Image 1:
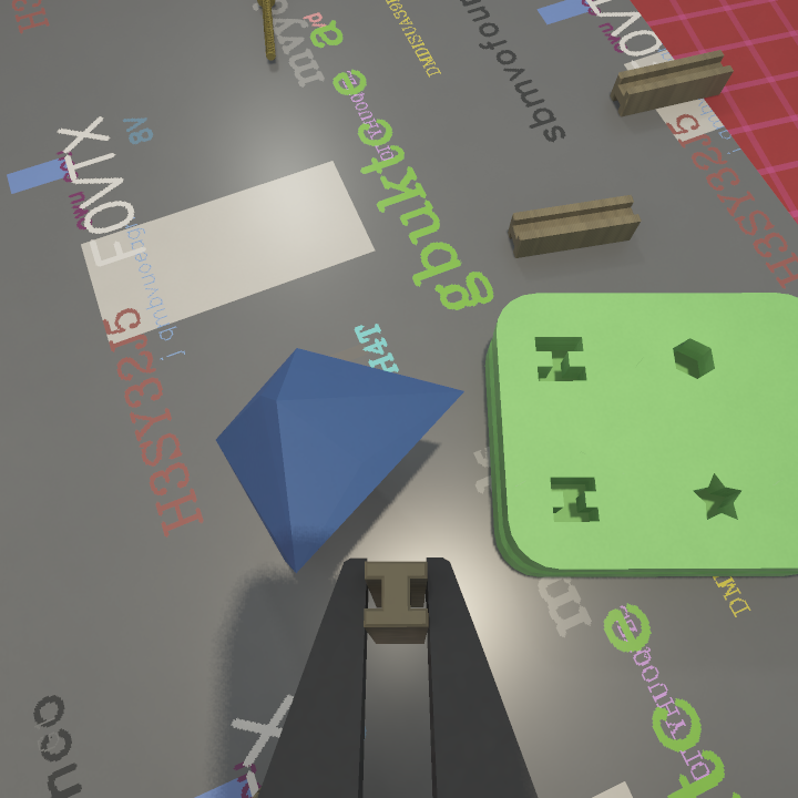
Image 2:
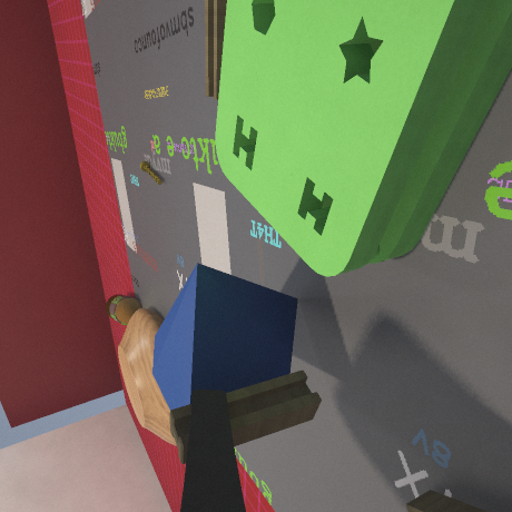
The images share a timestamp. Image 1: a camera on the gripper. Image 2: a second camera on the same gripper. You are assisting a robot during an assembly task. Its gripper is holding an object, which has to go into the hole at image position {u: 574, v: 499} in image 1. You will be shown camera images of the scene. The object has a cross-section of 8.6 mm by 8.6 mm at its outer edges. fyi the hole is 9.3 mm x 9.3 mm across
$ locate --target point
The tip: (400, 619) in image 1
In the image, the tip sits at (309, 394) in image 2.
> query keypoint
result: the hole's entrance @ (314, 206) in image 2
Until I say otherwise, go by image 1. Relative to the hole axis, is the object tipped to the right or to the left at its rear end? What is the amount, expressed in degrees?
1° left
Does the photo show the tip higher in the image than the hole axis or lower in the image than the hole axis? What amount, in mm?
23.4 mm lower
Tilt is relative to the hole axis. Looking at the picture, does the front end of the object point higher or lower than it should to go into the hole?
lower
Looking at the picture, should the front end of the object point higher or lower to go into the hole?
higher
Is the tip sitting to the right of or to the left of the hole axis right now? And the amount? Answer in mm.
35.8 mm left
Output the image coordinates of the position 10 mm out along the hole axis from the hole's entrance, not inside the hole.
(588, 488)
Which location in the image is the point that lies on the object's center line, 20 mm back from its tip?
(397, 605)
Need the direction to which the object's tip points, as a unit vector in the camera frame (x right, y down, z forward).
[0.02, 0.42, 0.91]
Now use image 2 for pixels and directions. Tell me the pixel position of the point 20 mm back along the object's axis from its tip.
(231, 419)
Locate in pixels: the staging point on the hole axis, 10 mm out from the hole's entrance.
(275, 215)
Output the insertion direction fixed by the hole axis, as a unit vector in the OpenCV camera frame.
[0.90, -0.26, 0.35]
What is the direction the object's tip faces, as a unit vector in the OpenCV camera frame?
[0.94, -0.21, 0.28]
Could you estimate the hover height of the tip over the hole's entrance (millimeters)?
7.1
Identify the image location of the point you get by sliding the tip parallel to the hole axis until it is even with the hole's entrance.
(333, 384)
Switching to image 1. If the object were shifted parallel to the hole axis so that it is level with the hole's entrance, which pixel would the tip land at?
(400, 619)
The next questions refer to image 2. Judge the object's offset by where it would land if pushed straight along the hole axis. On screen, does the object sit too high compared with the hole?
No
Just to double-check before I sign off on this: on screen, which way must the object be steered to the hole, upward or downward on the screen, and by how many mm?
Upward, 39.7 mm
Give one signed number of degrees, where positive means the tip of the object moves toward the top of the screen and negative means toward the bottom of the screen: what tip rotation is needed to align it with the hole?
3
